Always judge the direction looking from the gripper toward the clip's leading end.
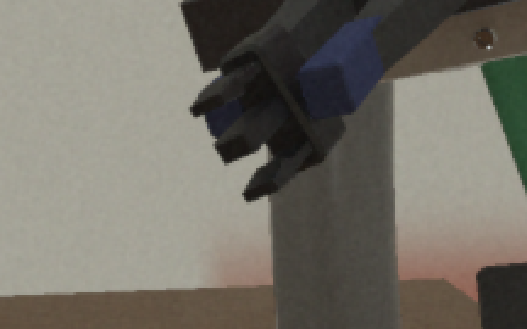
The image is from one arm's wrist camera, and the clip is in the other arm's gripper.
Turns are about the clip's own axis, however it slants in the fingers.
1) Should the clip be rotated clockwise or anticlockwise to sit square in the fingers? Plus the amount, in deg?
14° anticlockwise

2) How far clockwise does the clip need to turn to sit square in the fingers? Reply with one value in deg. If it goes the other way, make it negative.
-14
